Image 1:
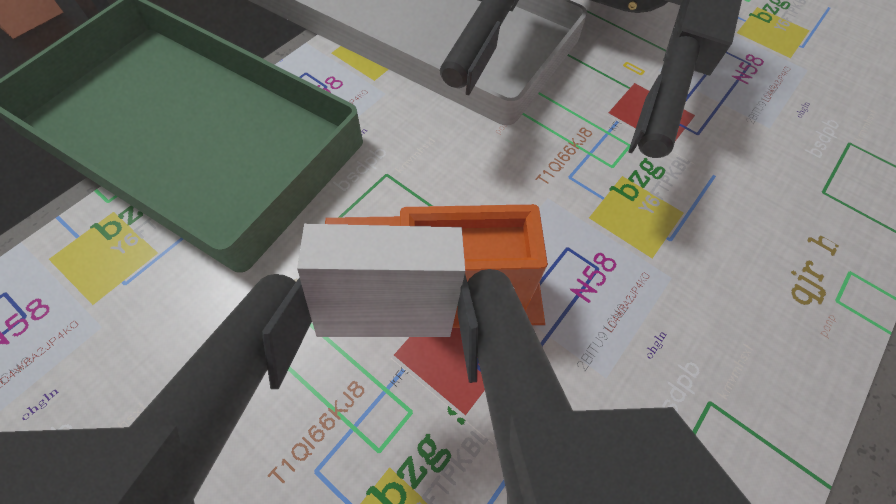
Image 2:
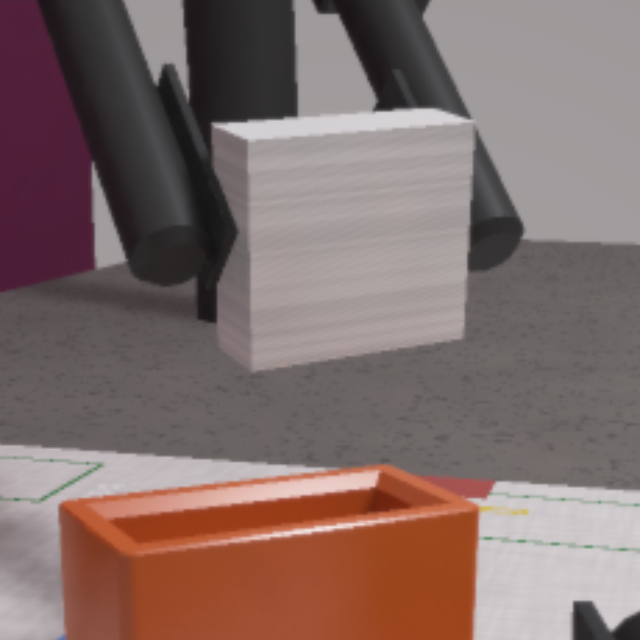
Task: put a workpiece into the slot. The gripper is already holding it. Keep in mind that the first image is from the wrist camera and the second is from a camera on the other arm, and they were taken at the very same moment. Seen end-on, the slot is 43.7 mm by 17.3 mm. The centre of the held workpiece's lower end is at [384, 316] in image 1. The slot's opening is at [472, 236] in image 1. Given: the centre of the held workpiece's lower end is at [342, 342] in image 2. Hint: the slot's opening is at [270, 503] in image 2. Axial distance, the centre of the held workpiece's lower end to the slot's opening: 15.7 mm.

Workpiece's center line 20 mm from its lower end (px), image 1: [384, 282]
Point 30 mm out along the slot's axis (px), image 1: [479, 189]
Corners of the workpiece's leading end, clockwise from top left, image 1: [321, 297], [447, 298], [450, 336], [316, 337]
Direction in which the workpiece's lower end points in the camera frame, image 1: [-0.10, 0.58, 0.81]
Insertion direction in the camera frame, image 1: [-0.03, 0.45, 0.89]
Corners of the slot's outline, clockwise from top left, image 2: [104, 505], [375, 474], [433, 501], [147, 537]
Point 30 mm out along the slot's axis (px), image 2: [270, 290]
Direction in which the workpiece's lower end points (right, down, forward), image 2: [-0.02, 0.88, 0.47]
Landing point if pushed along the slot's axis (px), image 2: [341, 432]
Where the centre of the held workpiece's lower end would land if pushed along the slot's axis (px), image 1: [389, 332]

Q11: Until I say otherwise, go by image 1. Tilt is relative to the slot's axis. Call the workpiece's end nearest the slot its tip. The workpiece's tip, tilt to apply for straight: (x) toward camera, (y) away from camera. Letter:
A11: y

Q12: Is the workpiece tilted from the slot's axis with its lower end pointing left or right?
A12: Left

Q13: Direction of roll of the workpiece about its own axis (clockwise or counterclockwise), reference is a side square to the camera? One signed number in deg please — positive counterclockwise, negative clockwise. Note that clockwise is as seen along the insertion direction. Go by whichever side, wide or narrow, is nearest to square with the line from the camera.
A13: -2

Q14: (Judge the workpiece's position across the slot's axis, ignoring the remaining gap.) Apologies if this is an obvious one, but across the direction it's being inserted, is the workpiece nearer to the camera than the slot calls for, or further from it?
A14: nearer

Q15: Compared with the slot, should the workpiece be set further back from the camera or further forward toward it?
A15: Further back

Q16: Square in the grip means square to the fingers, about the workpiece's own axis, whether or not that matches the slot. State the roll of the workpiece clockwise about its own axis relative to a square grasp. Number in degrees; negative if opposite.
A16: 0

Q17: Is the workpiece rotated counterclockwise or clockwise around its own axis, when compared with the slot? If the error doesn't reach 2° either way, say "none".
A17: none

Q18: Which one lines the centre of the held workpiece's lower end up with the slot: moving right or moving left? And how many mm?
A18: 29.9 mm right

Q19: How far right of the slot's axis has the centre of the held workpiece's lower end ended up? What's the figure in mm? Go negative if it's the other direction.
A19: -29.9
